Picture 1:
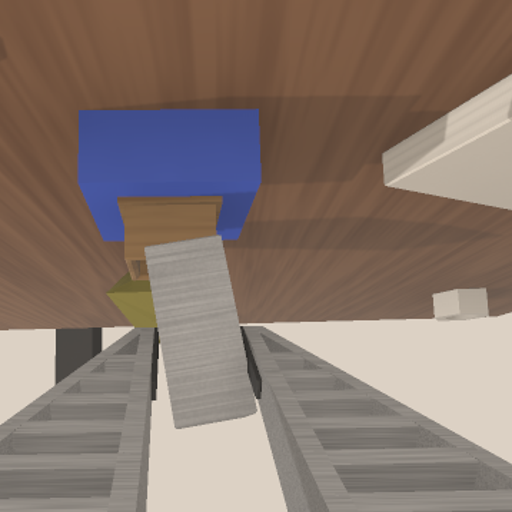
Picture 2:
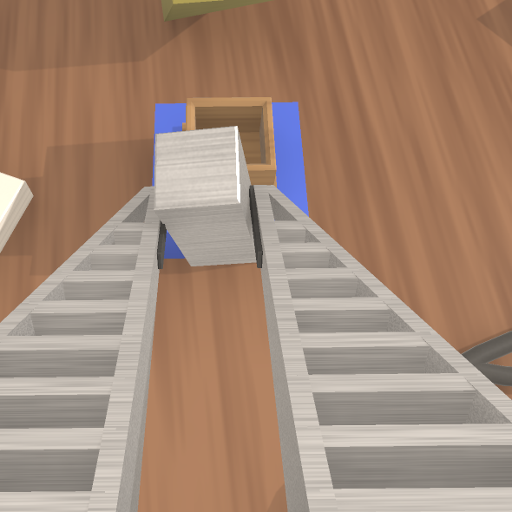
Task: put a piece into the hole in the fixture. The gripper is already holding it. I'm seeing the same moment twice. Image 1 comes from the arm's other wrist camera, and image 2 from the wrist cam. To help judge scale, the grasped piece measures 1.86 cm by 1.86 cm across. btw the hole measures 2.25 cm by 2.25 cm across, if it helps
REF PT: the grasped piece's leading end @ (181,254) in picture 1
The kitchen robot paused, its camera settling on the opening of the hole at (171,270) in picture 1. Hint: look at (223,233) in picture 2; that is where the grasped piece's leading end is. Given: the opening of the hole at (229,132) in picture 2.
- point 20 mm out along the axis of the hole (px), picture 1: (171,329)
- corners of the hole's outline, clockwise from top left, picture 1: (135,261), (206,260), (202,278), (140,278)
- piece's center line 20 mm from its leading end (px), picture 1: (195,328)
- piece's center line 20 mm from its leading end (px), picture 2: (212,206)
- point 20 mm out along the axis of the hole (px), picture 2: (231,92)
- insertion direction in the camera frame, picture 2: [0.01, 0.45, 0.89]
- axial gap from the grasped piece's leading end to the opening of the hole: 6.1 mm
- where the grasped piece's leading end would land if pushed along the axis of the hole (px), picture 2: (223,242)
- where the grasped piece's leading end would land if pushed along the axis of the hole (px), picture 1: (181,231)
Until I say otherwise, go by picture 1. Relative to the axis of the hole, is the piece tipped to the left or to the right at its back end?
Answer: right
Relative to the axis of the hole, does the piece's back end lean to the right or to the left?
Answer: right
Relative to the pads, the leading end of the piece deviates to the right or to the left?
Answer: left
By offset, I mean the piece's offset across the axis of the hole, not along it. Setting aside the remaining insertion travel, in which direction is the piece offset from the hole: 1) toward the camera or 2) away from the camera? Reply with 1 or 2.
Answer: 1
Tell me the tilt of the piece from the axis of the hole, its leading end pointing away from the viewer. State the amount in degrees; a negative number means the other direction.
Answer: 5
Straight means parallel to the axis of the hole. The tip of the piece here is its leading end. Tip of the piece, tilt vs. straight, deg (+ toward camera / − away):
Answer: -5°
